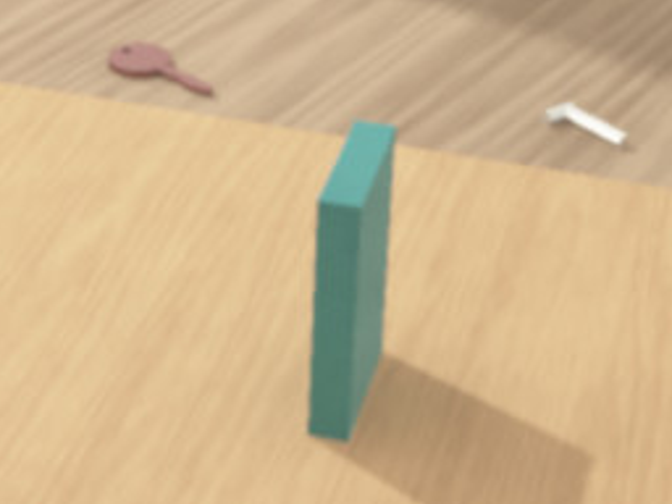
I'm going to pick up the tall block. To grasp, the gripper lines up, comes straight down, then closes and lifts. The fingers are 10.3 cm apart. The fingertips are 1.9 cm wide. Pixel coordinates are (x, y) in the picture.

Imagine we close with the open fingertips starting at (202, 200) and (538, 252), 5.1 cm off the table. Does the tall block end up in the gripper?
Yes
